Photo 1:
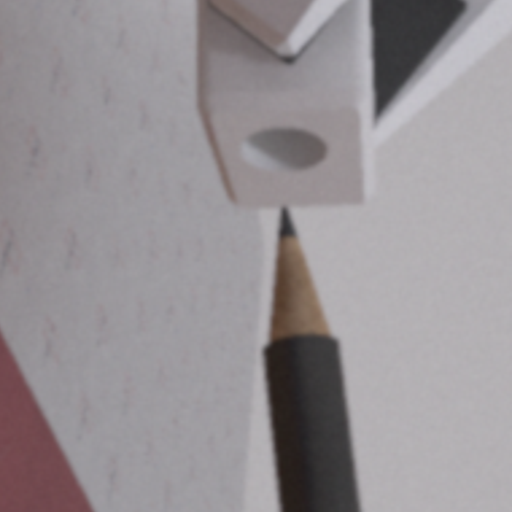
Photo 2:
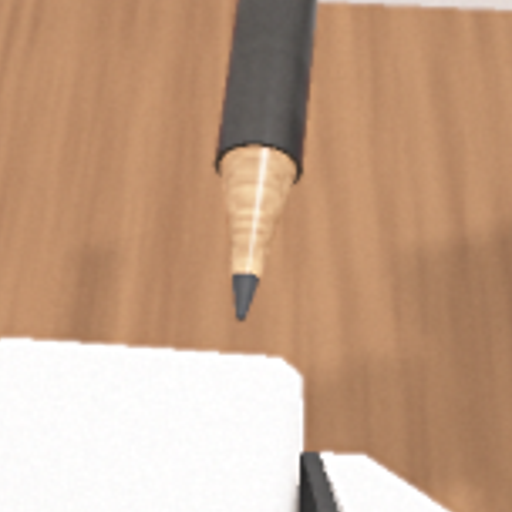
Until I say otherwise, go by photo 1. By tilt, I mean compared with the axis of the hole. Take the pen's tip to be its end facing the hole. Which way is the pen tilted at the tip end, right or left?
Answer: Left
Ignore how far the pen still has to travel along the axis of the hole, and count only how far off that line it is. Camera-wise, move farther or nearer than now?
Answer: Farther
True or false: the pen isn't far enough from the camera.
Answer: True
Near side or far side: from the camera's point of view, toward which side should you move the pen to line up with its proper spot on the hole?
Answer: Far side
